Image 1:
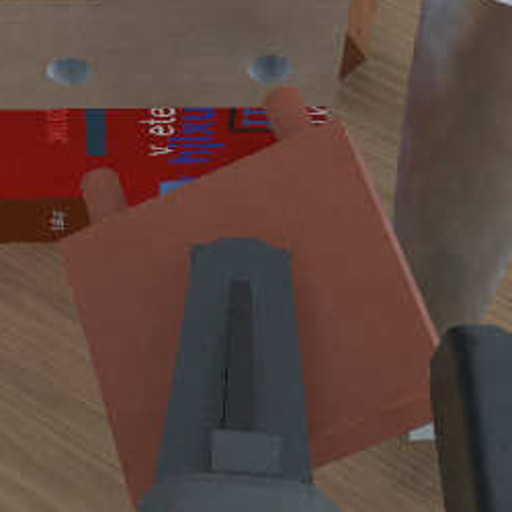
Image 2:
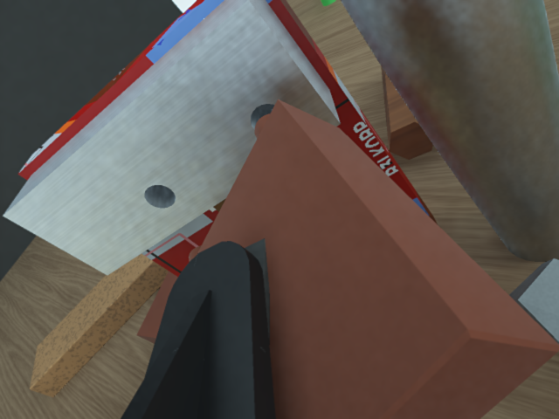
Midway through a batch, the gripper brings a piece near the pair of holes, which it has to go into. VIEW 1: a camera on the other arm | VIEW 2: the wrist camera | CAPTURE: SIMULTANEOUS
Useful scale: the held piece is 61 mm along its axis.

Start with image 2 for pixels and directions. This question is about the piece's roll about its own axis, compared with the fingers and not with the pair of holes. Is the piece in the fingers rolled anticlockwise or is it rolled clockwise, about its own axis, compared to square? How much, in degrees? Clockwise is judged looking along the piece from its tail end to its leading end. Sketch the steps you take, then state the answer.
Across its leading end, its midline runs from (220, 192) to (245, 200)
Square in the fingers, that would run from (223, 188) to (242, 204)
So it's rolled about 22° anticlockwise
Final answer: anticlockwise, 22°
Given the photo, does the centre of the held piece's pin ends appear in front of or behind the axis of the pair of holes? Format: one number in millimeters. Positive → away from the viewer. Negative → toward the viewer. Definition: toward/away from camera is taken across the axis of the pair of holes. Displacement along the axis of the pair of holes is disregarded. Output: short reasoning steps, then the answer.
Image 2: leading end at (233, 196), pair of holes at (210, 161)
Image 1: leading end at (188, 136), pair of holes at (169, 70)
Let g be the gap along the axis, d the offset away from image 2's camera, and s the offset to the right in image 2
s ≈ 6.1 mm
In image 2 it looks 7.0 mm out along the axis: 0.58 g + 0.81 d - 0.04 s = 7.0
In image 1 it looks 2.8 mm across the axis (right is positive): -0.76 d + 0.65 s = 2.8
Solving: g = 10.3 mm, d = 1.5 mm
Final answer: 1.5
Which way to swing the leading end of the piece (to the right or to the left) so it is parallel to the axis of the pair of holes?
right
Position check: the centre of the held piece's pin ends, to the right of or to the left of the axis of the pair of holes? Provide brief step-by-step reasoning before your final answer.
Leading end at (233, 196), pair of holes at (210, 161)
Gap along the axis ≈ 10.4 mm
Pushed straight in, it lands at (235, 169)
Its miss has a component of 25.5 px to the right
Scale that way ≈ 4.17 px/mm
Offset = 25.5 / 4.17 = 6.1 mm
Final answer: right
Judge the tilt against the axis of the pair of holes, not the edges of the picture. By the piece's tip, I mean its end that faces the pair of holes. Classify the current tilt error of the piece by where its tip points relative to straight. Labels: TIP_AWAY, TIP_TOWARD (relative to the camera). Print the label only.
TIP_AWAY
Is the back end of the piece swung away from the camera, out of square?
No
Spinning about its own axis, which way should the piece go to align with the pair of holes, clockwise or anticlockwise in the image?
It should go clockwise.
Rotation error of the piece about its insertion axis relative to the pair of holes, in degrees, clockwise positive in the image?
-22
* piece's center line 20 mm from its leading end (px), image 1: (222, 234)
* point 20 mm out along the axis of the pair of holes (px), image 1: (172, 163)
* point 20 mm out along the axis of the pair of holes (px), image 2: (201, 217)
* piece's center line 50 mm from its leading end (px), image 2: (309, 407)
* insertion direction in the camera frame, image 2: [-0.05, -0.67, 0.74]
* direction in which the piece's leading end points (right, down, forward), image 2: [-0.28, -0.56, 0.78]
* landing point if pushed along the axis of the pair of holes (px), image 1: (185, 89)
